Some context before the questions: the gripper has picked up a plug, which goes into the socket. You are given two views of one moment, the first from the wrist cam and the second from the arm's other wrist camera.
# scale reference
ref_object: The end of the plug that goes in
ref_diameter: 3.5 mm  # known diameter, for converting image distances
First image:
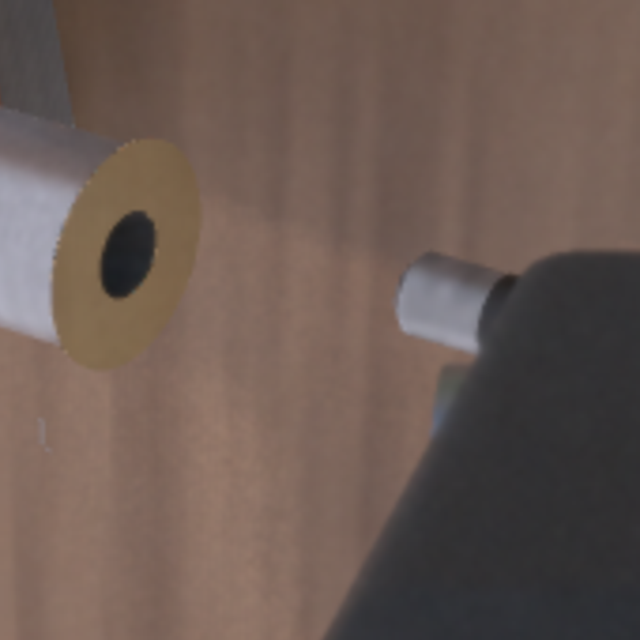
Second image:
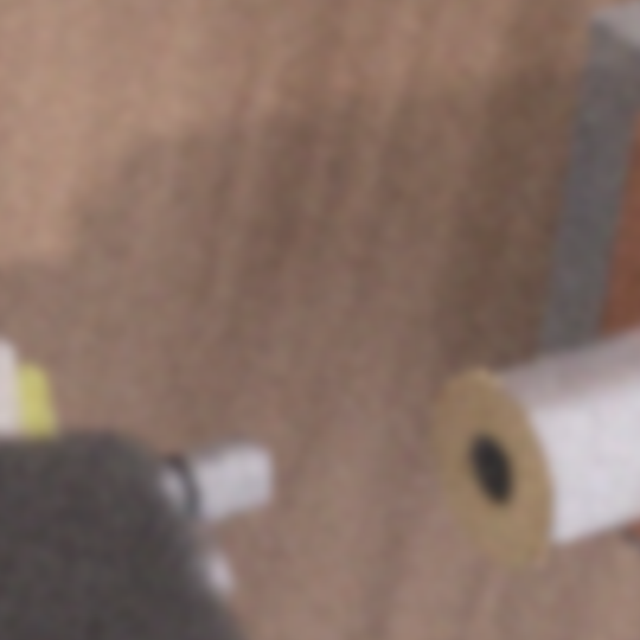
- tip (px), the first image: (410, 289)
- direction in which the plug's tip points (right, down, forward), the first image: [-0.91, -0.23, 0.35]
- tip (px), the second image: (258, 466)
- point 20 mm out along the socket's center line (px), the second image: (133, 585)
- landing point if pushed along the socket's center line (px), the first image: (190, 224)
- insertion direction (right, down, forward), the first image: [-0.91, -0.23, 0.36]
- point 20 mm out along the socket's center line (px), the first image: (556, 383)
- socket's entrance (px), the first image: (127, 254)
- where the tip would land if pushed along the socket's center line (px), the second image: (444, 408)
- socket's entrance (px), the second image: (492, 469)
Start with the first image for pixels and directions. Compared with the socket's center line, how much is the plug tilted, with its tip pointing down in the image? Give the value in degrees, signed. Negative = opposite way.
0
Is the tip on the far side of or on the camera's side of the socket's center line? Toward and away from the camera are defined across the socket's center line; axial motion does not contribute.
far side
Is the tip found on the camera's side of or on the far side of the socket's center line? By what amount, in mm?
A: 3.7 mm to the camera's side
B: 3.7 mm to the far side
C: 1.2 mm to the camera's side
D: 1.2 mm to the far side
B
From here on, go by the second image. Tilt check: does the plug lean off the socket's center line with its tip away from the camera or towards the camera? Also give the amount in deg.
0°
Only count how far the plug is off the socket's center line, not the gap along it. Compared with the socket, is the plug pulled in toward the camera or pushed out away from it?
Pushed out
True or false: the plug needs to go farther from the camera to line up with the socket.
False
